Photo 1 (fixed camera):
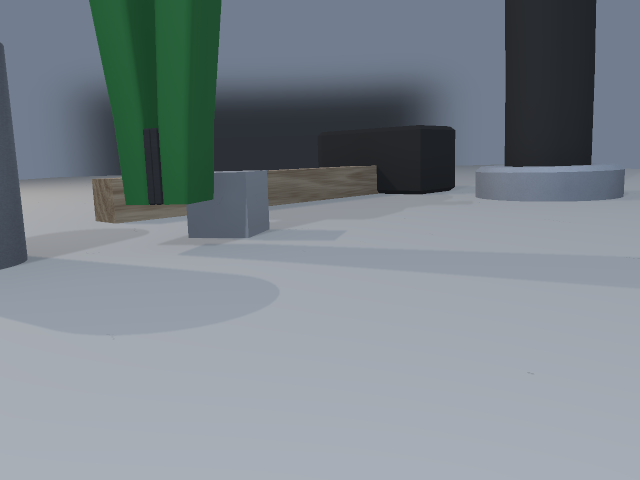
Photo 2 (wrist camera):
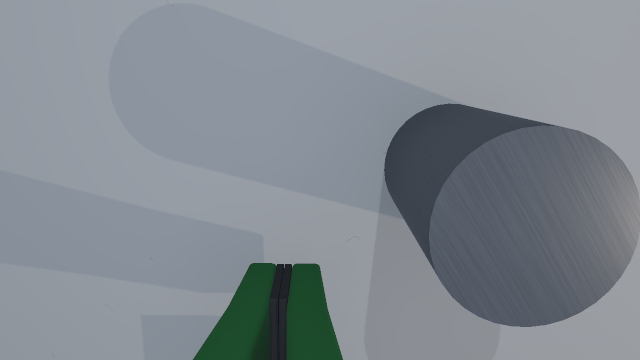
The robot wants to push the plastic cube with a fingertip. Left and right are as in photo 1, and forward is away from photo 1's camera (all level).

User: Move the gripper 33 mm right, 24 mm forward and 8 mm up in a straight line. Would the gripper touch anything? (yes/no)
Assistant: yes
